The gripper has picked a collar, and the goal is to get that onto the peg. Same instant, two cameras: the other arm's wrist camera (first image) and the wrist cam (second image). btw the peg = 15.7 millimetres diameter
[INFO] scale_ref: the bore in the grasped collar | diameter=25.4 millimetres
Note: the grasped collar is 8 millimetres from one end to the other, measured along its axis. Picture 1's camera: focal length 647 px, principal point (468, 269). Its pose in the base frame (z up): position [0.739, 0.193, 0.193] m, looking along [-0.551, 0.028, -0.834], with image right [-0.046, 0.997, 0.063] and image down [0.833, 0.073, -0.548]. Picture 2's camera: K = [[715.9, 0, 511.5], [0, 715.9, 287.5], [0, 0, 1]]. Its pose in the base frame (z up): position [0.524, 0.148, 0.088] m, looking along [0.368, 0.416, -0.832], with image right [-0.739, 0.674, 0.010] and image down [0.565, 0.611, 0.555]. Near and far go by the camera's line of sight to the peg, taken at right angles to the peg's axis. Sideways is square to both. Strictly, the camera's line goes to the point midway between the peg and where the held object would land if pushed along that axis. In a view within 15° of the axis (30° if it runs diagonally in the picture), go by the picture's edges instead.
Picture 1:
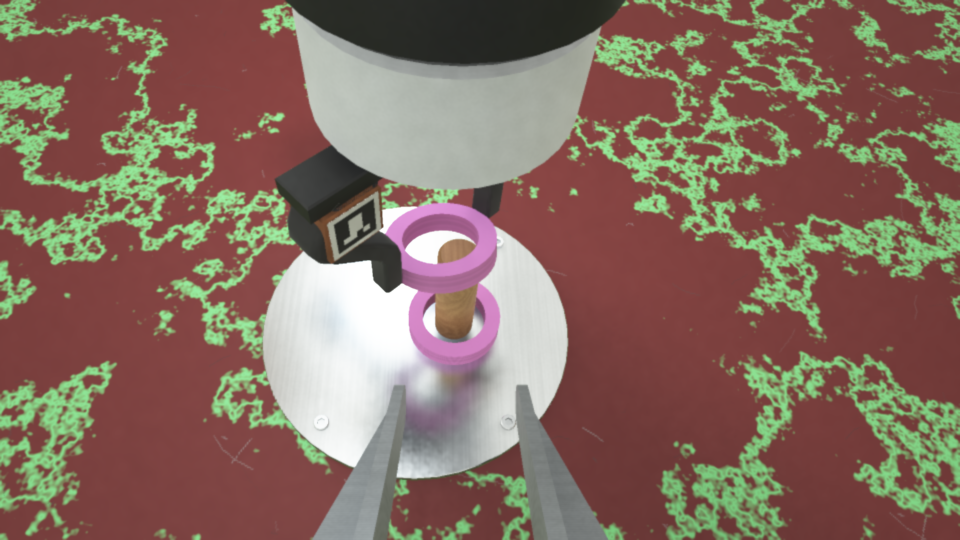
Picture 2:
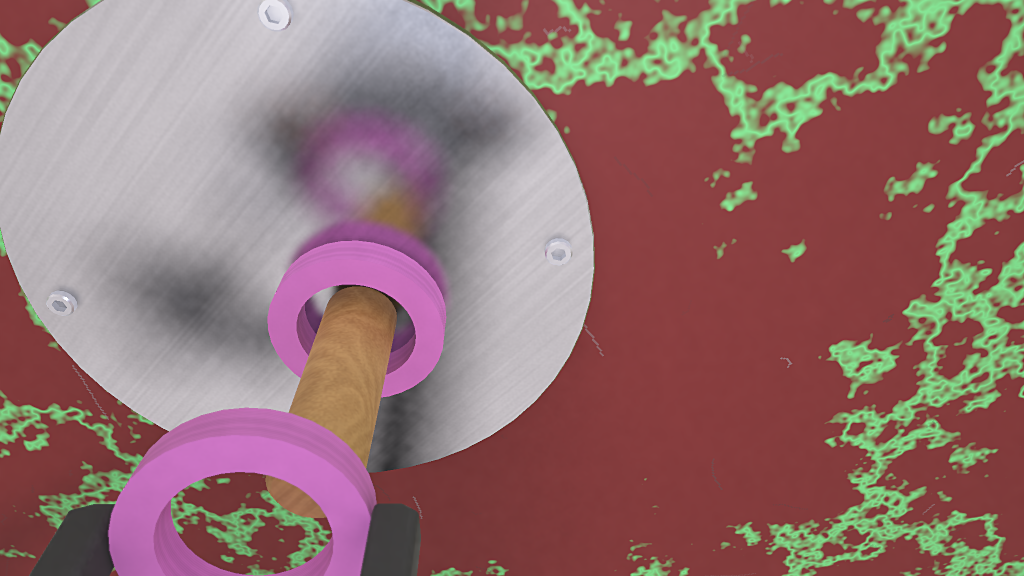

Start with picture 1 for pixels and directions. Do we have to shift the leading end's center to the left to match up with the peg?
No

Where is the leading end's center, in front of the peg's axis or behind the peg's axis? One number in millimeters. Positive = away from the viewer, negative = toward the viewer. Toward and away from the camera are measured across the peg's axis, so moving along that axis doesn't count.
-4

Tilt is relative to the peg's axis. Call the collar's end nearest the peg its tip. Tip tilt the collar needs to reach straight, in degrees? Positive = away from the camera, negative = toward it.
+13°

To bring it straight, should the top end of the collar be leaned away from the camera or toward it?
Lean it 13 degrees toward the camera.
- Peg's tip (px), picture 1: (459, 254)
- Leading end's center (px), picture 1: (441, 255)
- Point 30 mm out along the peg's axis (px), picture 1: (464, 199)
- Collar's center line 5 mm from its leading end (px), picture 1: (440, 243)
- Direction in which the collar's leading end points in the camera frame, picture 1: [0.02, 0.73, 0.68]
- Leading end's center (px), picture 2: (256, 511)
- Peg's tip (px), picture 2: (312, 492)
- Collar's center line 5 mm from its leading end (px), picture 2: (249, 532)
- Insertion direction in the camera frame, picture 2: [-0.01, -0.55, 0.83]
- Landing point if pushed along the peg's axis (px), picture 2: (265, 485)
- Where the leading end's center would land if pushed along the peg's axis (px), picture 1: (441, 263)
